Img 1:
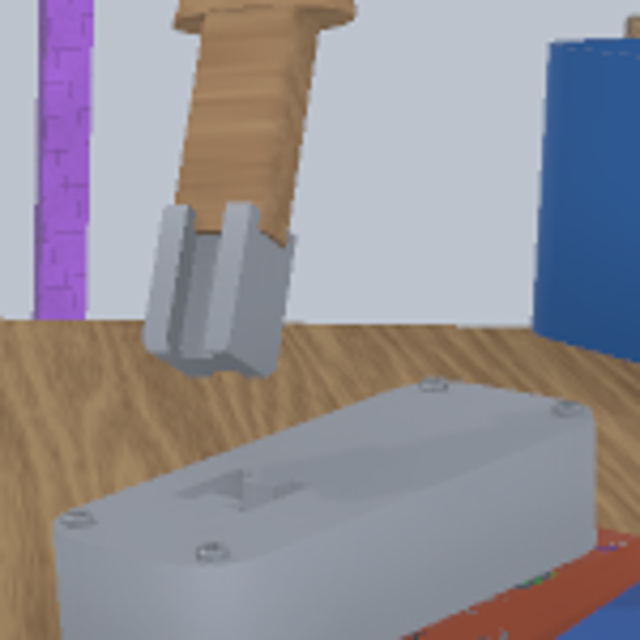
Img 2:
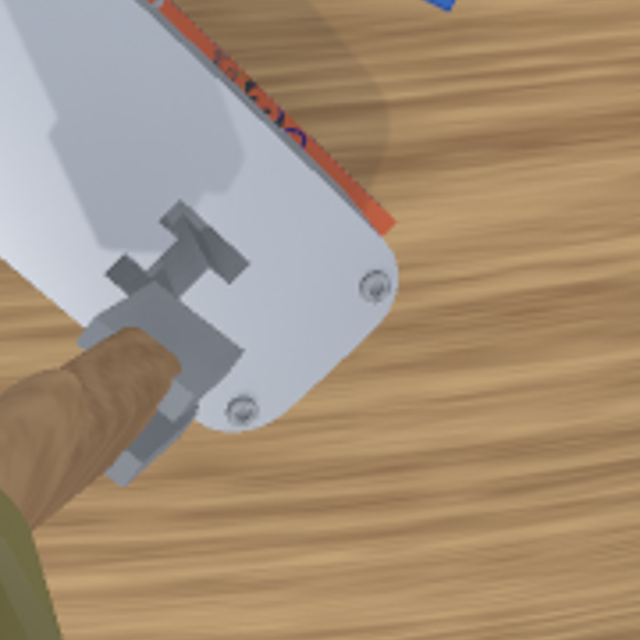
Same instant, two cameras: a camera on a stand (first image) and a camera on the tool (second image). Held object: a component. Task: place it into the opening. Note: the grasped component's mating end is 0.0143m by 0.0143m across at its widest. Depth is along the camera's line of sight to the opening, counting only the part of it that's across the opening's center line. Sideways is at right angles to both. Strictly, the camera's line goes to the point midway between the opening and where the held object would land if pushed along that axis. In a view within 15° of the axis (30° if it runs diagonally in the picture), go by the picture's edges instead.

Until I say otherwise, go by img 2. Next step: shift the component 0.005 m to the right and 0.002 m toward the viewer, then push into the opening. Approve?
No. Swing the component's rear end 22 degrees to the right and 25 degrees away from the viewer, pivoting on its tip. Turn it 13 degrees clockwise, as seen from its rear end. Then make that move, and push it straight in.
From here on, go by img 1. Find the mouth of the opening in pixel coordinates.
[240, 490]
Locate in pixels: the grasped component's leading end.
[207, 364]
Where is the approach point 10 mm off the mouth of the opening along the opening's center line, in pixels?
[236, 423]
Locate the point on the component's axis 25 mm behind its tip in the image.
[234, 198]
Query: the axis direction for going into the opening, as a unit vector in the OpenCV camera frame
[0.09, 0.94, 0.32]
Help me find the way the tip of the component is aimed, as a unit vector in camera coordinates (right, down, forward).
[-0.17, 0.97, -0.19]
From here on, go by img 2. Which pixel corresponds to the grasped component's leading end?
[171, 356]
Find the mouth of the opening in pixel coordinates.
[178, 269]
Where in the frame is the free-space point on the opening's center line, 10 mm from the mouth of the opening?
[193, 301]
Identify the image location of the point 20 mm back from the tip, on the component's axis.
[114, 399]
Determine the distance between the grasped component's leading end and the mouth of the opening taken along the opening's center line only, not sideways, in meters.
0.018 m
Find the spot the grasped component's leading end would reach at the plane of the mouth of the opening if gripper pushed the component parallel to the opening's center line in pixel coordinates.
[146, 294]
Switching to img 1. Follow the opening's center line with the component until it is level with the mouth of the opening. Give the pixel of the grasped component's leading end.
[215, 483]
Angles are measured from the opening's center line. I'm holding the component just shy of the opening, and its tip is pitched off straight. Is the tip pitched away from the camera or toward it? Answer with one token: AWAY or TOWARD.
TOWARD
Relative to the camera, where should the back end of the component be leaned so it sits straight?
Toward the camera
